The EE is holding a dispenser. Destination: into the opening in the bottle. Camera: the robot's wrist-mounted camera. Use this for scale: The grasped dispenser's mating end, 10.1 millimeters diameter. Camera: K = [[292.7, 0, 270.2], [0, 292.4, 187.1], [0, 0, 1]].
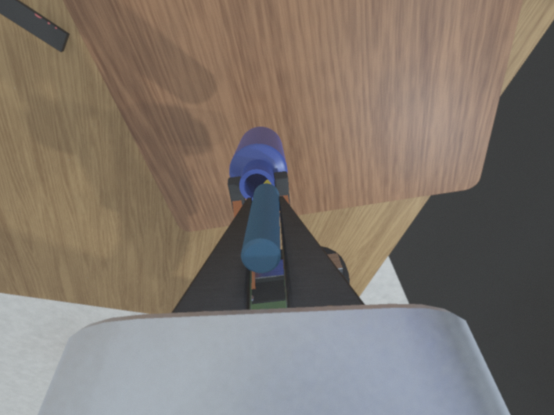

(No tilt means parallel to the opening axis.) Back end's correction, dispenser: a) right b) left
a
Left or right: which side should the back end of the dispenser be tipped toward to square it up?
Right
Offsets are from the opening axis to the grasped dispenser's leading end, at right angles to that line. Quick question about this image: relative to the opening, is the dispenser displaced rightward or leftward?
It's displaced rightward.
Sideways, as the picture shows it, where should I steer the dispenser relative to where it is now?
Further left
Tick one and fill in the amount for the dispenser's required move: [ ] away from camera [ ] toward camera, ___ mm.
Away from camera, 5.7 mm
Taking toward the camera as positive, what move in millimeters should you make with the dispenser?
-5.7 mm
